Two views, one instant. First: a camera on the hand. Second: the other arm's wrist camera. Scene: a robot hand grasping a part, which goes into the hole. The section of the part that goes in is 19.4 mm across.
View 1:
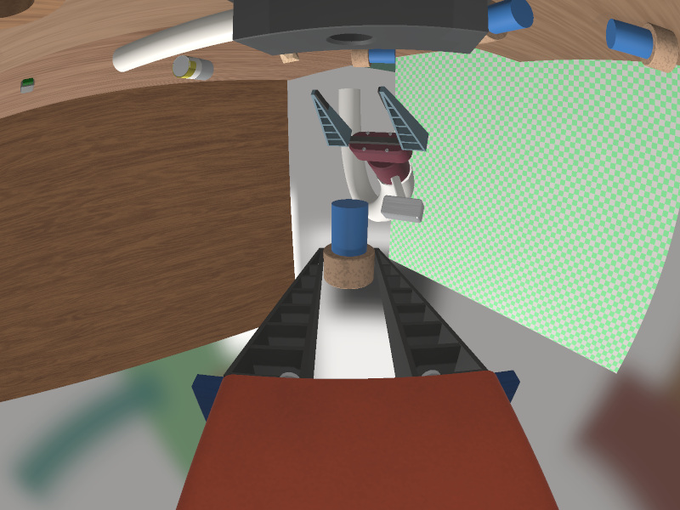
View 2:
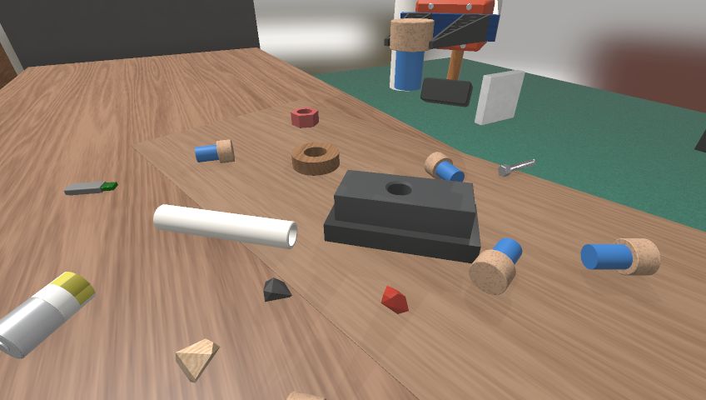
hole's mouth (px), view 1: [351, 39]
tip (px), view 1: [350, 203]
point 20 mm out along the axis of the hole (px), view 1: [351, 77]
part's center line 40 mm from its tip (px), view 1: [348, 272]
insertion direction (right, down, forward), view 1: [0.00, -0.92, -0.39]
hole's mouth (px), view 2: [399, 187]
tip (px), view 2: [407, 87]
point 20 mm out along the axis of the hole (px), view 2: [401, 167]
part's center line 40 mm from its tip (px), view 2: [412, 25]
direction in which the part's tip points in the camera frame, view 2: [0.01, 0.84, 0.54]
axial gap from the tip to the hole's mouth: 85 mm
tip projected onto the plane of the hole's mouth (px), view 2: [399, 187]
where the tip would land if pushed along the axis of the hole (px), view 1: [350, 39]
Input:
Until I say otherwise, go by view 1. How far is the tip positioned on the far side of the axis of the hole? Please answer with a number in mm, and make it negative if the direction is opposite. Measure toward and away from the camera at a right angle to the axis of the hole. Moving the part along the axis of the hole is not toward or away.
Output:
-1
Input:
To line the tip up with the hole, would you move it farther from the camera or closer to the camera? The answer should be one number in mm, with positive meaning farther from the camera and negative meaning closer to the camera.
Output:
1
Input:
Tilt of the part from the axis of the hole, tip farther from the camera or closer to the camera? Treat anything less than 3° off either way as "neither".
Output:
neither
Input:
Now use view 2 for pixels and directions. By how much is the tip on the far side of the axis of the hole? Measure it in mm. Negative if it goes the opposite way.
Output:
1
